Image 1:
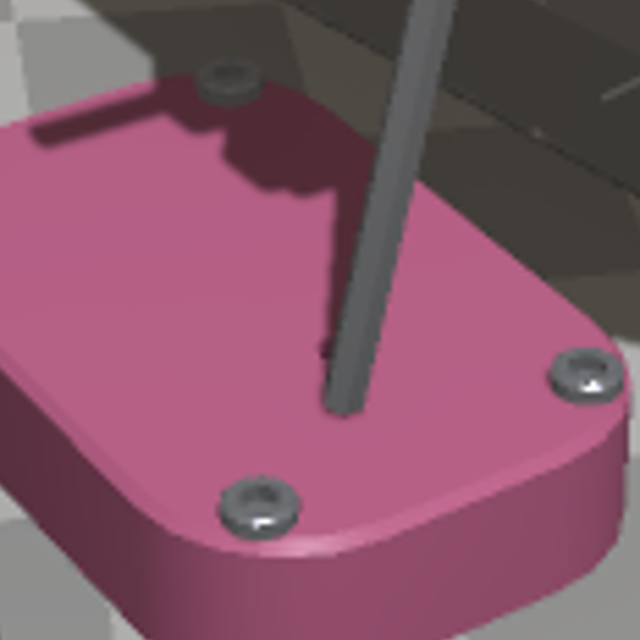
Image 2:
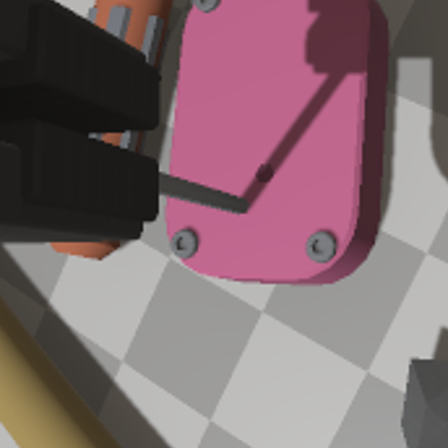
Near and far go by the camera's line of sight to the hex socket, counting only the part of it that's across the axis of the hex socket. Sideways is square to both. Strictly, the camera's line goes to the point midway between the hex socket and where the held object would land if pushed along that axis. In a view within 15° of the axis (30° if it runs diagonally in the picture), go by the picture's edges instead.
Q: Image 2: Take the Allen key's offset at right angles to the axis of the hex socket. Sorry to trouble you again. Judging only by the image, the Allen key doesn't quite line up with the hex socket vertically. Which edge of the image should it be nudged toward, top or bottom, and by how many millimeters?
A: Top, 6.7 mm
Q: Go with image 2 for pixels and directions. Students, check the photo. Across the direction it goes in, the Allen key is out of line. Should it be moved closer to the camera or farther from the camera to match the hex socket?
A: Closer
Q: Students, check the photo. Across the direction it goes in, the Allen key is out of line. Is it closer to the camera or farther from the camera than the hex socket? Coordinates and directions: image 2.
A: Farther
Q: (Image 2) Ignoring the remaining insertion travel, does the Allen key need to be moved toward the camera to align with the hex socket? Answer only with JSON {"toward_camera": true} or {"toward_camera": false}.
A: {"toward_camera": true}
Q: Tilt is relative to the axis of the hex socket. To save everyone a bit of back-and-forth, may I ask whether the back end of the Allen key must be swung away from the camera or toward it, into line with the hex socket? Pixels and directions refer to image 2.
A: Away
